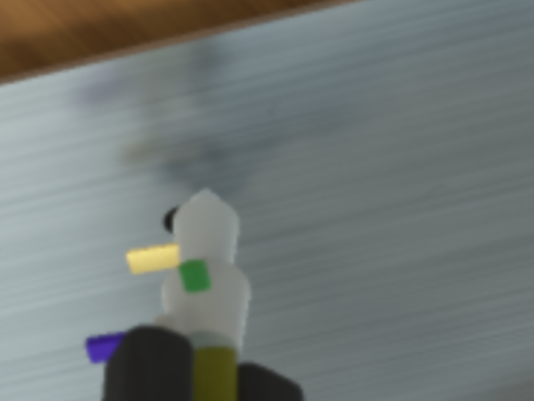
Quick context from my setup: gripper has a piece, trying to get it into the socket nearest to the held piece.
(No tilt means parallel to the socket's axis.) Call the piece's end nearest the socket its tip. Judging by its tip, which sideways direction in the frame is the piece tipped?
Right
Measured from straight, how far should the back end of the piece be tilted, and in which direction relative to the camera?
3°, away from the camera
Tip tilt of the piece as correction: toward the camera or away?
As correction, the tip should be tilted 3° toward the camera.
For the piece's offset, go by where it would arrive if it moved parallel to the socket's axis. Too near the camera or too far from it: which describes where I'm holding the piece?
Too near the camera.
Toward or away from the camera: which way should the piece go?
Away from the camera
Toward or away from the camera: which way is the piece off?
Toward the camera
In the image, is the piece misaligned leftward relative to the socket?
No
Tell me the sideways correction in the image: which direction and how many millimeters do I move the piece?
Left, 3 mm
